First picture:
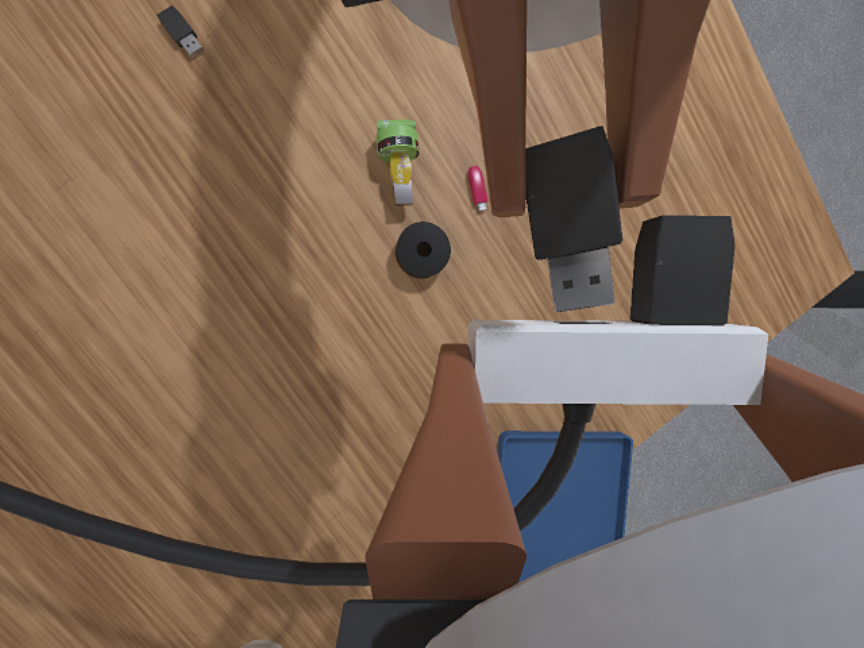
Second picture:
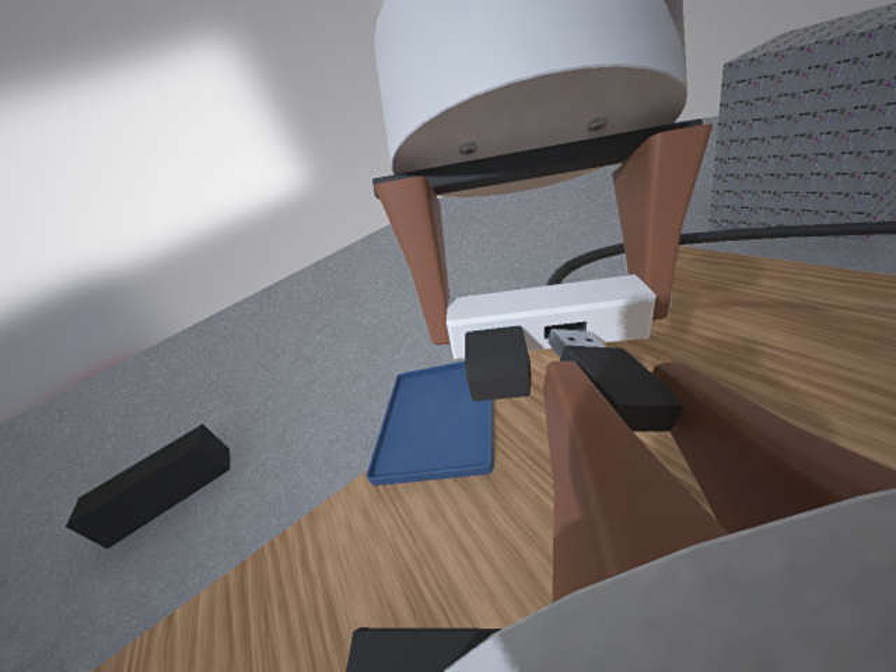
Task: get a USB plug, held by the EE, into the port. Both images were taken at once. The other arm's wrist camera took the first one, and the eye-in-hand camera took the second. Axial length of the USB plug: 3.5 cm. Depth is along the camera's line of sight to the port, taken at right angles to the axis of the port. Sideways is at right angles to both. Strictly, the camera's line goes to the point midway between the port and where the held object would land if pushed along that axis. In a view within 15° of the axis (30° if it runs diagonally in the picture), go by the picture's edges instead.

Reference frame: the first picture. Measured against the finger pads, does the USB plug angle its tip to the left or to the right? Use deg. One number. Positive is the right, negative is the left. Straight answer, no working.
8
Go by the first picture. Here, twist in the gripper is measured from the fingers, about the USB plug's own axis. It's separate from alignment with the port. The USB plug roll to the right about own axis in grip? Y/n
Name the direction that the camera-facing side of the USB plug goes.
no
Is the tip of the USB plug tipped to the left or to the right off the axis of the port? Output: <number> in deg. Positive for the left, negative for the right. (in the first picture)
-10
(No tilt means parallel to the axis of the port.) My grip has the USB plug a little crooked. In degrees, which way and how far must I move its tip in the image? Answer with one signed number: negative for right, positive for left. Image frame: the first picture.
10°
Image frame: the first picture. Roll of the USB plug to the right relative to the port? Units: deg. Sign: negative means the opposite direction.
-18
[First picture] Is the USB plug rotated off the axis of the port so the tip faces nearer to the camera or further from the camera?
further
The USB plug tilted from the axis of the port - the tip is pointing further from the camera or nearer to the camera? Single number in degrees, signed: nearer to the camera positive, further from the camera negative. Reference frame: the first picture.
-7
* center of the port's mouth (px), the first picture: [582, 322]
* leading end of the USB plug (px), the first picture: [583, 306]
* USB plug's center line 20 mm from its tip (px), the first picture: [571, 214]
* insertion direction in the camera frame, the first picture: [-0.01, 0.99, 0.10]
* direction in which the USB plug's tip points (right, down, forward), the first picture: [0.20, 0.97, 0.15]
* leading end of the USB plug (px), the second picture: [568, 336]
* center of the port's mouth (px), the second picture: [565, 330]
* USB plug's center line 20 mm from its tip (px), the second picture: [606, 376]
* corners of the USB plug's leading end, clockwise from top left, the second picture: [551, 328], [589, 331], [584, 344], [547, 342]
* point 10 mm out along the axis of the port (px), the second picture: [573, 349]
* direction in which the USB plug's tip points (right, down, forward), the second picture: [-0.15, -0.47, 0.87]
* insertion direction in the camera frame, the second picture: [0.05, -0.54, 0.84]
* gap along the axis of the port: 3.6 mm
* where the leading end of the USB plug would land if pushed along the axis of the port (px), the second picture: [565, 330]
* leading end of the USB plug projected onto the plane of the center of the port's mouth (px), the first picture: [582, 322]
